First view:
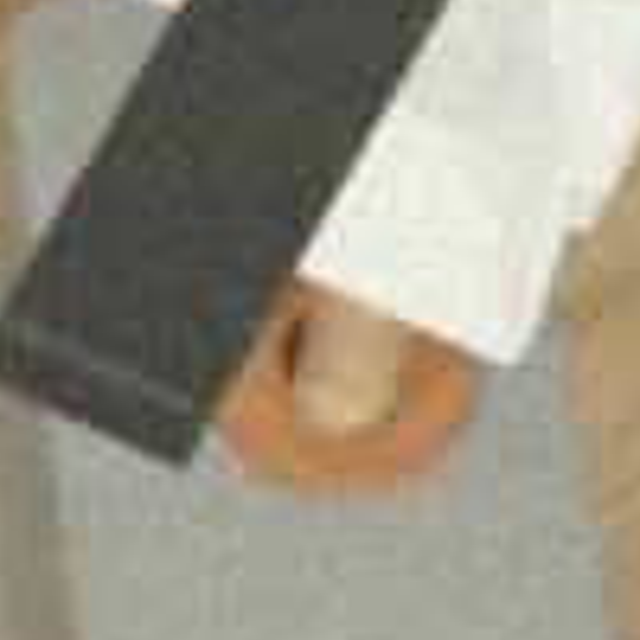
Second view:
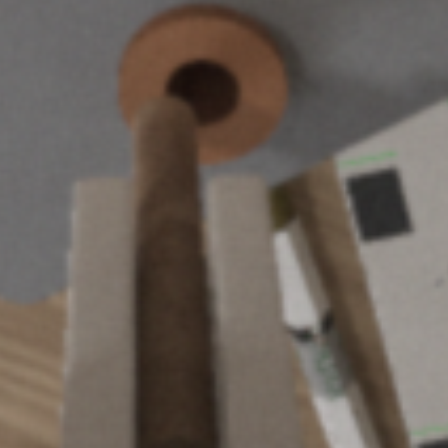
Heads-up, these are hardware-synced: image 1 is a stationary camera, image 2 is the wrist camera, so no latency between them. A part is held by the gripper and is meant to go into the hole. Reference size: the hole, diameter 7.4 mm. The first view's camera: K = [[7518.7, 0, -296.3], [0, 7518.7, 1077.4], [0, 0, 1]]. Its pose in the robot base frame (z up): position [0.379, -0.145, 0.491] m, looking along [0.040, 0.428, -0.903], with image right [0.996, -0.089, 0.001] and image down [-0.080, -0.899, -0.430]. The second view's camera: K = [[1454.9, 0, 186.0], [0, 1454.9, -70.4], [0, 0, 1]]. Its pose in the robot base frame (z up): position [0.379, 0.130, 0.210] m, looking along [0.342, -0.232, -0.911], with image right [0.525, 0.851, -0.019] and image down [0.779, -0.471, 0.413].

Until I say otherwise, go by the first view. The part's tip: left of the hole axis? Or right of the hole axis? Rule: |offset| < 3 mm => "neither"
neither
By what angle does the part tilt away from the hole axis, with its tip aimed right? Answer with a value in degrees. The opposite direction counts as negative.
-3
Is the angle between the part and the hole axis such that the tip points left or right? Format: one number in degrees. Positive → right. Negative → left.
-3
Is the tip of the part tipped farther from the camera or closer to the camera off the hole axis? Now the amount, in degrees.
2° closer
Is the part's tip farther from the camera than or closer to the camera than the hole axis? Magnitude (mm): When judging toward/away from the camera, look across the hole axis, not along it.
4 mm closer
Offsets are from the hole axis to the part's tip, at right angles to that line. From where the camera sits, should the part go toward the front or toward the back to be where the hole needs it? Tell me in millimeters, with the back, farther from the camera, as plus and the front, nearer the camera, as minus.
+4 mm
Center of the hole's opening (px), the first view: [338, 357]
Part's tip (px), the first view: [342, 390]
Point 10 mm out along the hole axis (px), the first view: [351, 273]
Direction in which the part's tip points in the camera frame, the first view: [-0.06, 0.46, 0.89]
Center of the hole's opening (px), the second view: [202, 93]
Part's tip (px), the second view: [164, 122]
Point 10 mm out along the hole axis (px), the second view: [201, 150]
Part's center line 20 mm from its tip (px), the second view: [170, 257]
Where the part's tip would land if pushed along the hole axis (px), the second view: [165, 107]
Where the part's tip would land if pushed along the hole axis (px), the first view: [339, 412]
